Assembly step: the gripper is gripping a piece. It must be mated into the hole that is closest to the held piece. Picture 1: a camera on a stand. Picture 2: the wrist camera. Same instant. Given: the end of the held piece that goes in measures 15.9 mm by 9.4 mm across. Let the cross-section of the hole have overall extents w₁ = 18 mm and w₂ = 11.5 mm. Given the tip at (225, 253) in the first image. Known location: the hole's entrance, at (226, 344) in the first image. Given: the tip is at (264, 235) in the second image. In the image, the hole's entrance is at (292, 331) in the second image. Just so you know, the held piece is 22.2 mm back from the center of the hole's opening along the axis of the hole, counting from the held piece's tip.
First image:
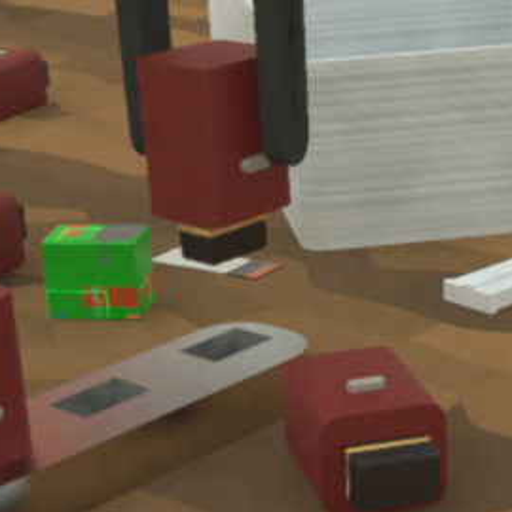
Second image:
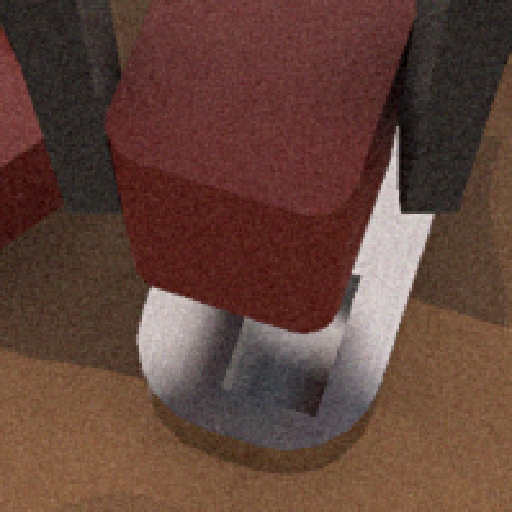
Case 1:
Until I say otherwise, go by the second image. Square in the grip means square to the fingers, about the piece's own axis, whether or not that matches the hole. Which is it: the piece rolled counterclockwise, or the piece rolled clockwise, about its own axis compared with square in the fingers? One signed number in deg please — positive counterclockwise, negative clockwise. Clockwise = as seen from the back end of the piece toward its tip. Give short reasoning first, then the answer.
Across its tip, its midline runs from (223, 223) to (304, 248)
Square in the fingers, that would run from (221, 235) to (306, 235)
So it's rolled about 19° clockwise
Answer: -19
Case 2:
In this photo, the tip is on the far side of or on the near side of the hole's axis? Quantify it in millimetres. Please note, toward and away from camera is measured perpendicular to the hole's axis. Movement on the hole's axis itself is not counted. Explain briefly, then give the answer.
The second image: tip at (264, 235), hole at (292, 331)
The first image: tip at (225, 253), hole at (226, 344)
Let g be the gap along the axis, d the offset away from the second image's camera, and s the offset to the right in the second image
s ≈ -3.4 mm
In the second image it looks 9.8 mm out along the axis: 0.3 g + 0.95 d + 0.03 s = 9.8
In the first image it looks 19.1 mm out along the axis: 0.94 g - 0.3 d + 0.18 s = 19.1
Solving: g = 22.1 mm, d = 3.5 mm
Answer: far side, 3.5 mm
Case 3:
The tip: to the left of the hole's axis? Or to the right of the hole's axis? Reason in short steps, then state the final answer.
Tip at (264, 235), hole at (292, 331)
Gap along the axis ≈ 22.2 mm
Pushed straight in, it lands at (263, 302)
Its miss has a component of 29.0 px left
Scale that way ≈ 8.57 px/mm
Offset = 29.0 / 8.57 = 3.4 mm
Answer: left
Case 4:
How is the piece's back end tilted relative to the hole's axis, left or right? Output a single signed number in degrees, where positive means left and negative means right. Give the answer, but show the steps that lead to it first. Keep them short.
Tip at (264, 235)
30 mm back along its center line: (264, 116)
If it were straight, that would be at (264, 116)
The difference has a component of 0.0 px right
At about 11.29 px/mm, that's 0.0 / 11.29 = 0.0 mm
Its back end leans asin(0.0 / 30) = 0° that way
Answer: 0
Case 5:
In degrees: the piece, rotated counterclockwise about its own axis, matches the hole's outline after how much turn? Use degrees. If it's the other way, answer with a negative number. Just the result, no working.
1
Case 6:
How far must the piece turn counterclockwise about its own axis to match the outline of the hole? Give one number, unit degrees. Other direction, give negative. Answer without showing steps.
1
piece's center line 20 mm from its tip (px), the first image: (217, 159)
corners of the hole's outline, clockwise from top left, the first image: (178, 351), (236, 327), (273, 337), (215, 362)
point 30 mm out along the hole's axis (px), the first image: (215, 211)
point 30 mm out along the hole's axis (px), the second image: (297, 241)
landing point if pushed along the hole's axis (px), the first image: (232, 351)
